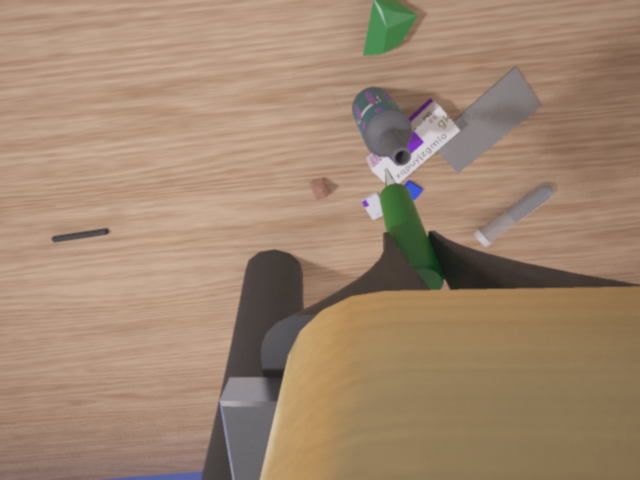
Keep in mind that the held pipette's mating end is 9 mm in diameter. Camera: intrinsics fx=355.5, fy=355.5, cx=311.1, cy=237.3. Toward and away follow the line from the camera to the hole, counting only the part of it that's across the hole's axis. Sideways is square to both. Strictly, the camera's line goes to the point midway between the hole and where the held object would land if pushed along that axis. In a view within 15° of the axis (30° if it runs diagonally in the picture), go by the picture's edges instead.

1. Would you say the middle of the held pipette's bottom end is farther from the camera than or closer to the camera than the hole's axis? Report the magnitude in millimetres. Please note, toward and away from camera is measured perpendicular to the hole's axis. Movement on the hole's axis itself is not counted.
closer, 16.1 mm

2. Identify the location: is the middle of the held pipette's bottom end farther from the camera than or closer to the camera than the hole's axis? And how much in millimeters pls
closer, 16.1 mm

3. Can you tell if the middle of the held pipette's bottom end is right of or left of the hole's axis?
left

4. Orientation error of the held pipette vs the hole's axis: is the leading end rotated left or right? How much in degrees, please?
right, 3.0°

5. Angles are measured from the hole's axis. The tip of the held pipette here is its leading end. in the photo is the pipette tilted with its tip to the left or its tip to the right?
right

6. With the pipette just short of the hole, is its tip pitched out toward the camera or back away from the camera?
Back away from the camera

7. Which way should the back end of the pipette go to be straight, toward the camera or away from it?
Away from the camera, by 5.5°.
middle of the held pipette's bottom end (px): [386, 169]
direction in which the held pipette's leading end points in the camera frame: [0.06, -0.54, 0.84]
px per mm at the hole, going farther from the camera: 1.3
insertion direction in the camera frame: [-0.03, -0.58, 0.81]
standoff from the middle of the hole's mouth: 34.2 mm
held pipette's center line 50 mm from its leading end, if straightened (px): [407, 213]
